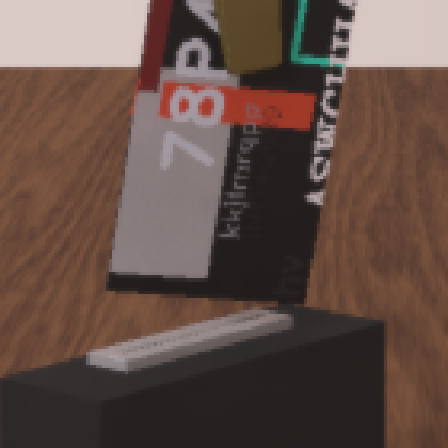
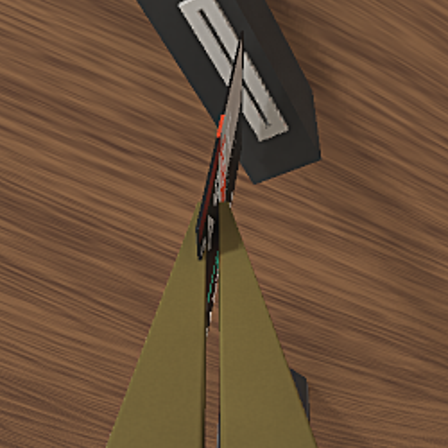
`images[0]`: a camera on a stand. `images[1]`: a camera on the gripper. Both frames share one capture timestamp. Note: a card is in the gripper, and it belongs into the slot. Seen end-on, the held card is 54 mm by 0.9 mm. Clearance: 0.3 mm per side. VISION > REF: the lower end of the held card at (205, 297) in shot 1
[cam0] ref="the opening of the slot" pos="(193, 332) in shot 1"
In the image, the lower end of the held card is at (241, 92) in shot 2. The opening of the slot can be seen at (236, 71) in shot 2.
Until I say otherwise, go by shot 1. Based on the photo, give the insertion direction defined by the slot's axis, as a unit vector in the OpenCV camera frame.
[0.03, 0.99, 0.12]
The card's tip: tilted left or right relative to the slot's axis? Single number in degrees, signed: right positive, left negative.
-9
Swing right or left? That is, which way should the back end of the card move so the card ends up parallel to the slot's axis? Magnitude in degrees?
left, 9°
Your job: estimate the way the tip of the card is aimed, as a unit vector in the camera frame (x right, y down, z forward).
[-0.12, 0.98, 0.17]
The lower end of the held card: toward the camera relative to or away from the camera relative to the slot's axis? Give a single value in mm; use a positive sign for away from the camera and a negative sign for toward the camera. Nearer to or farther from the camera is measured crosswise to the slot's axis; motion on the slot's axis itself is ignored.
+4
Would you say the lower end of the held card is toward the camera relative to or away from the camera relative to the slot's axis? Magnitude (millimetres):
away, 4 mm
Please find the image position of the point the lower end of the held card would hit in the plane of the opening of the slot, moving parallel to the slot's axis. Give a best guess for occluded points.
(206, 329)
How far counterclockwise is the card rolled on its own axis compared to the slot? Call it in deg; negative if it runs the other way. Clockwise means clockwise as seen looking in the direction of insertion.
-28
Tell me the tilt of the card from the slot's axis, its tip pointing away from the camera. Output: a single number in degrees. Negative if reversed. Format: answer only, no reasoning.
+1
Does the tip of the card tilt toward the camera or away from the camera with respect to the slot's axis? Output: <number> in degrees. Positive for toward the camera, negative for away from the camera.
-1
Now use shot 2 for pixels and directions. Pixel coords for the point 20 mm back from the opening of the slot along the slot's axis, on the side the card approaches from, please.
(233, 98)
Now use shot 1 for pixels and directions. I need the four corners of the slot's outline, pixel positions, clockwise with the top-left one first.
(121, 350), (256, 315), (261, 316), (126, 351)
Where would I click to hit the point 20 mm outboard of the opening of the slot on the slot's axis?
(192, 254)
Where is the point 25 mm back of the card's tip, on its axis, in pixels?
(221, 202)
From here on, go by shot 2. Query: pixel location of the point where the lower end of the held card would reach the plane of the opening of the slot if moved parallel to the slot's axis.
(242, 82)
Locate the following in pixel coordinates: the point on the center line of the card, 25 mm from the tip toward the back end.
(232, 138)
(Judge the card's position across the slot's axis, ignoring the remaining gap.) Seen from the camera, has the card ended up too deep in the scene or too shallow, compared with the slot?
Too deep
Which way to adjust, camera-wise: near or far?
Near.
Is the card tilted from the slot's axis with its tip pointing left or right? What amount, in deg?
right, 4°
